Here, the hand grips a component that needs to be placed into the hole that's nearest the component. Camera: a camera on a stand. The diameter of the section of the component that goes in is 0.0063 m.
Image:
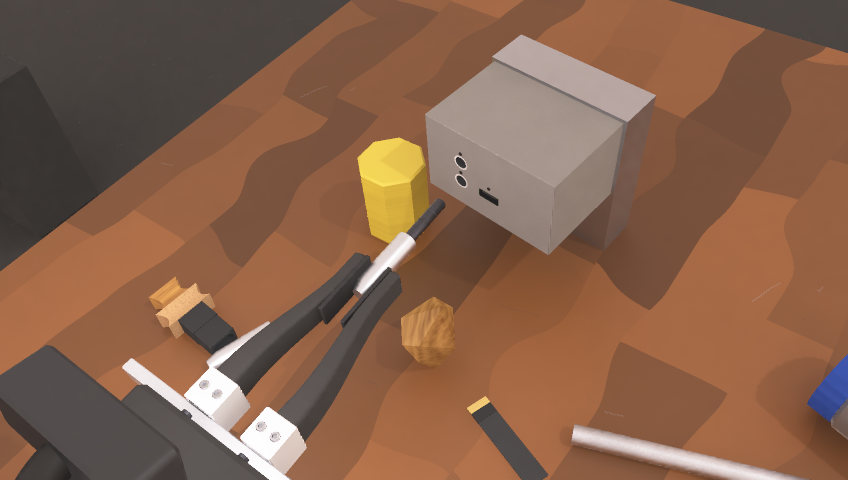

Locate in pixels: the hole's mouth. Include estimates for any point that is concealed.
(461, 180)

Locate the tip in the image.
(441, 201)

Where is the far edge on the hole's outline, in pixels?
(458, 183)

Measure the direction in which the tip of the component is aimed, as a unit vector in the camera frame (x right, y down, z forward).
[0.59, -0.67, 0.46]

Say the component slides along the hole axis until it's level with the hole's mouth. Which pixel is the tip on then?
(463, 183)

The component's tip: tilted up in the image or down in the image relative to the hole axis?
up

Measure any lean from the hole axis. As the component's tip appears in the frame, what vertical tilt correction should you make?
Tip tilted down
